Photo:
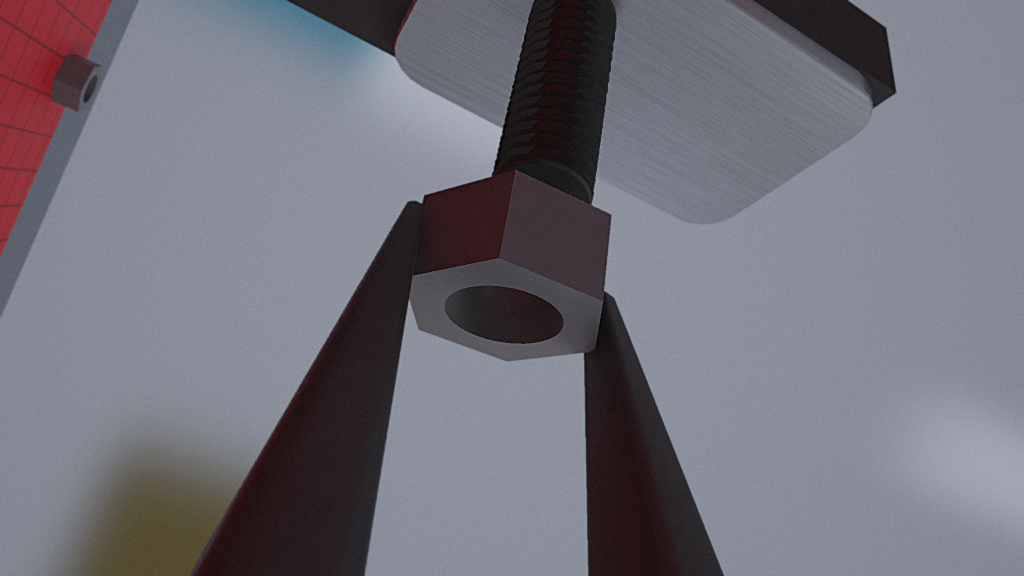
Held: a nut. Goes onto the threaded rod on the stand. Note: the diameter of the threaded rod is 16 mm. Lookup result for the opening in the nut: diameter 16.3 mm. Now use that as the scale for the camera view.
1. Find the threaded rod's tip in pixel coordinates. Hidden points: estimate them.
(540, 196)
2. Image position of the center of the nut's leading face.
(518, 233)
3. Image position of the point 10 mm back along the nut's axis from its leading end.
(507, 293)
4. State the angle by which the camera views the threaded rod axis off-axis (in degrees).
51°
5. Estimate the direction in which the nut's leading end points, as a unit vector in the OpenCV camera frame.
[0.15, -0.86, 0.49]
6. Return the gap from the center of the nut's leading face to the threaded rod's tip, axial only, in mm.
7 mm
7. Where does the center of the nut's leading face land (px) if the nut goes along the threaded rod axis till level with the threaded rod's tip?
(525, 196)
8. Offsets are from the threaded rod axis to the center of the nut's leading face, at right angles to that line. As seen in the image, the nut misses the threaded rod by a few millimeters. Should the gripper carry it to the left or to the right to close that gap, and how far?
To the right, 2 mm
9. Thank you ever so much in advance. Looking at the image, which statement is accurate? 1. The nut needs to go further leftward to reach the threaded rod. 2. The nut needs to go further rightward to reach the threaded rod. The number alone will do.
2
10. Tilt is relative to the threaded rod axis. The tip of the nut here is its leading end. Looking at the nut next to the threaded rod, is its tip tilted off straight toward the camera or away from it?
Its tip is tilted off toward the camera.
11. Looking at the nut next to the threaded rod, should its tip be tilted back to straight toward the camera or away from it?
Its tip should be tilted back away from the camera.
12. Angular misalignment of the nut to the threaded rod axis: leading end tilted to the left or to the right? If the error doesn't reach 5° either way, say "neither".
neither
